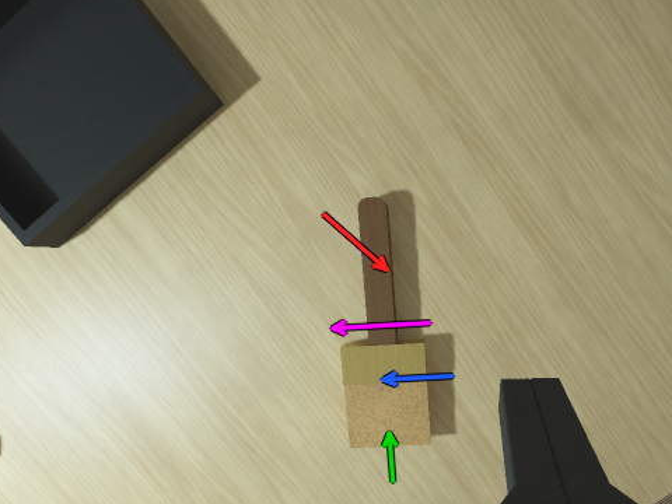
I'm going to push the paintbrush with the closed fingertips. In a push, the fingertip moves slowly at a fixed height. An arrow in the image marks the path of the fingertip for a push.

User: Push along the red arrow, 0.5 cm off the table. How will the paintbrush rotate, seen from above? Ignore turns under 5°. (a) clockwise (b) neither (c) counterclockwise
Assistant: a
